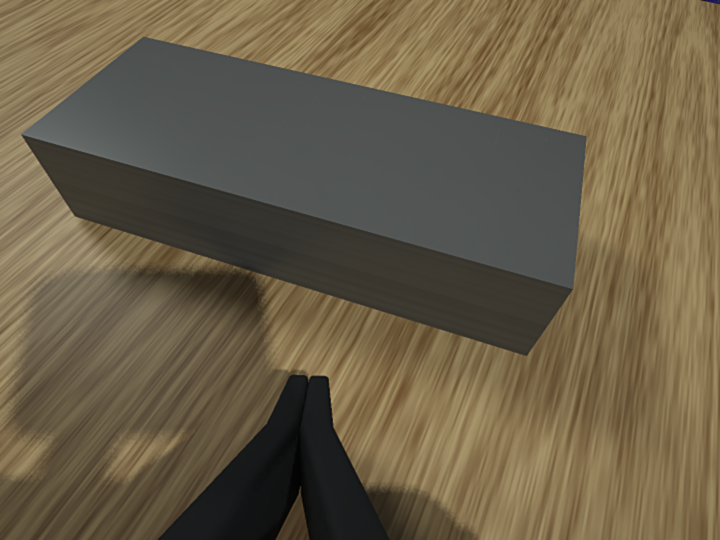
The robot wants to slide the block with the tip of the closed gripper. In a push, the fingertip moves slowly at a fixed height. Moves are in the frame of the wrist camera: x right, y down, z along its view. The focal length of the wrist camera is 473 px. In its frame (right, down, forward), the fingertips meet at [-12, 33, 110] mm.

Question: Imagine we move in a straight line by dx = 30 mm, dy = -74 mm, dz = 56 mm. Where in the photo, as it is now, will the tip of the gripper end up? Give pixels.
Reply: [412, 153]

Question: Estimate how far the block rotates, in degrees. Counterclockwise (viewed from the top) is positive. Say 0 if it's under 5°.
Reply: 41

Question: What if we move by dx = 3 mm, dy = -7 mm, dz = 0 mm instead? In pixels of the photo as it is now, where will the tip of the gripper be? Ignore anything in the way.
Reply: [322, 378]
